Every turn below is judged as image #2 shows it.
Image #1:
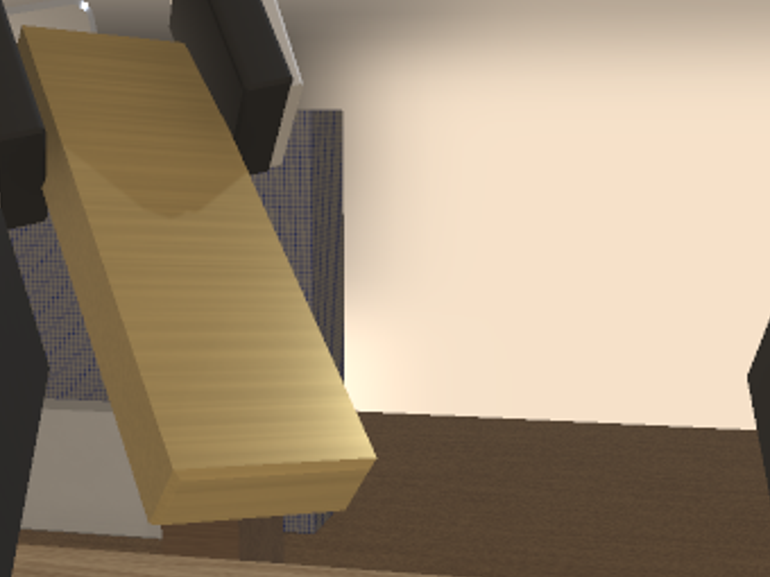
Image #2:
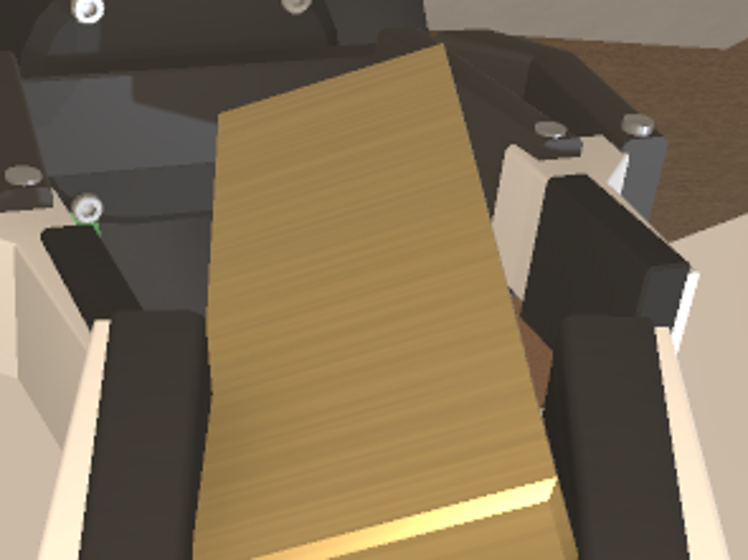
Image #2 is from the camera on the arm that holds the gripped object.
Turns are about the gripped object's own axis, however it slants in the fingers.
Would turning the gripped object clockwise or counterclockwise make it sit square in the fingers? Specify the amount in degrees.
clockwise, 18°
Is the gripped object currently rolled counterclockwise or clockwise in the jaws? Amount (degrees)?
counterclockwise, 18°
